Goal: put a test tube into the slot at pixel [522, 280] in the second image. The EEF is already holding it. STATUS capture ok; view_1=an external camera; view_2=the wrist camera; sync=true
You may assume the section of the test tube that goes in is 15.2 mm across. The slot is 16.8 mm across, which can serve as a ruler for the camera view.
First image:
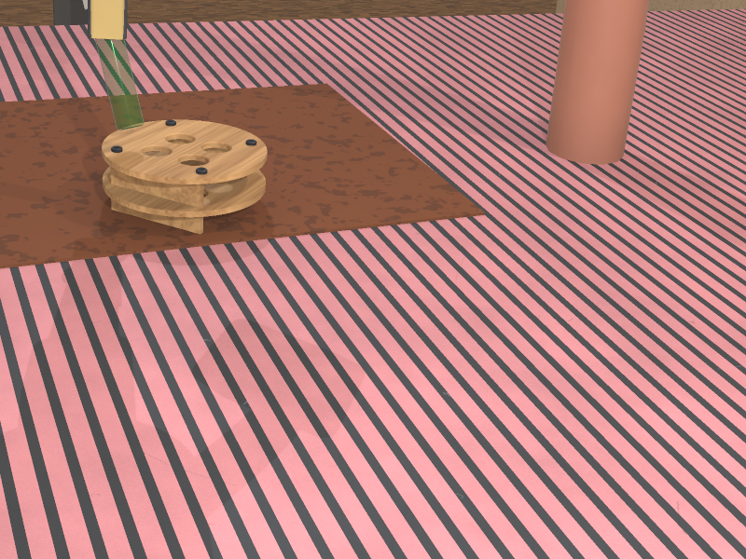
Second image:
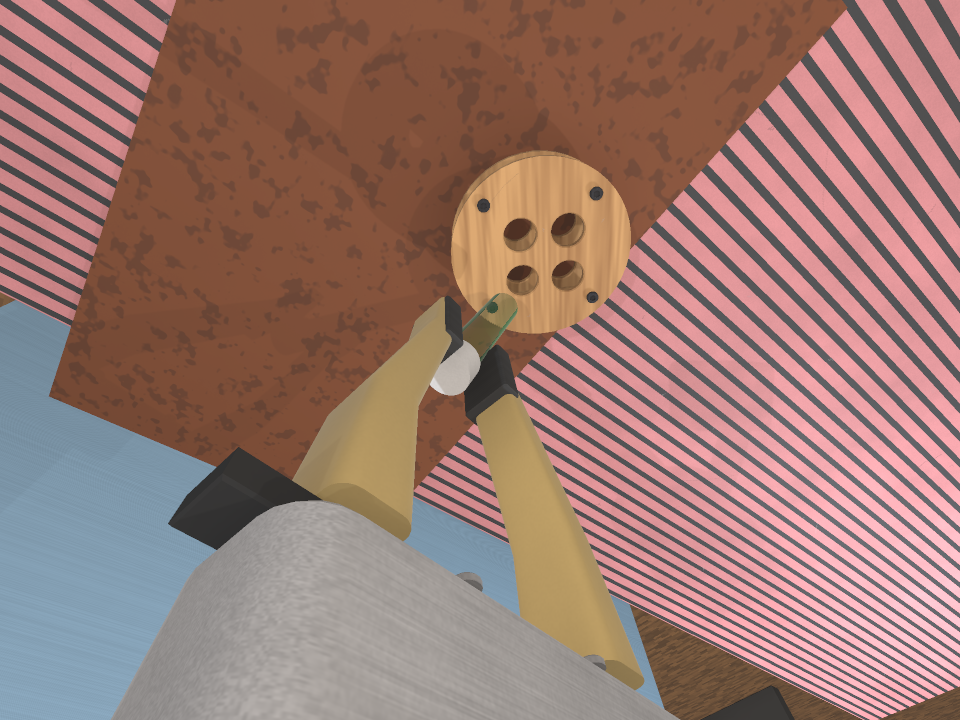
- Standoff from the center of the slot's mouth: 0.0132 m
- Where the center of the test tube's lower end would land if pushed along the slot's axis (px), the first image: (131, 150)
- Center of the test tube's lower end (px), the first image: (130, 127)
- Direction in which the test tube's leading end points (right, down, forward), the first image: [0.19, 0.96, 0.21]
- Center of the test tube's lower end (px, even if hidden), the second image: (503, 306)
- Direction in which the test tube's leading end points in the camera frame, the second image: [0.32, -0.42, 0.85]
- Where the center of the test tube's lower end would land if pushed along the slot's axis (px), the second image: (501, 296)

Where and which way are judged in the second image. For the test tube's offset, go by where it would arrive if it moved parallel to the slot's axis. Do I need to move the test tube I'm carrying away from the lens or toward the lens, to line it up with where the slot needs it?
I need to move it toward the lens.
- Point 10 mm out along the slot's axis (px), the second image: (524, 287)
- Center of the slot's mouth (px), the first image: (156, 150)

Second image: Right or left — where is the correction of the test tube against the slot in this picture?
Right

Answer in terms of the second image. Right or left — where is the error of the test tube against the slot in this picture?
Left

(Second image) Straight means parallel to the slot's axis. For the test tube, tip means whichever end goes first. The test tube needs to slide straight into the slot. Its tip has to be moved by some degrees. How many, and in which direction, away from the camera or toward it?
11 degrees, toward the camera.

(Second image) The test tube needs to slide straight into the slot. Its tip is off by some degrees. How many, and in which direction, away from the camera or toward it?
11 degrees, away from the camera.
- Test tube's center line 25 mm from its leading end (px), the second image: (489, 323)

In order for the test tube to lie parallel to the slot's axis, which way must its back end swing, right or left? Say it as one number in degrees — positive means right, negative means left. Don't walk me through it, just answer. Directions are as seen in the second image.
18

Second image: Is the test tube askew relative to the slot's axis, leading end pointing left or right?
Right
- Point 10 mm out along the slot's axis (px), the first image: (156, 133)

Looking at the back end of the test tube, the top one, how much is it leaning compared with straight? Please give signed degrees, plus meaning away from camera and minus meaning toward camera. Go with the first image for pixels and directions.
+17°

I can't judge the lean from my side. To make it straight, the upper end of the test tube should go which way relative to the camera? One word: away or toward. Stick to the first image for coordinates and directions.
toward
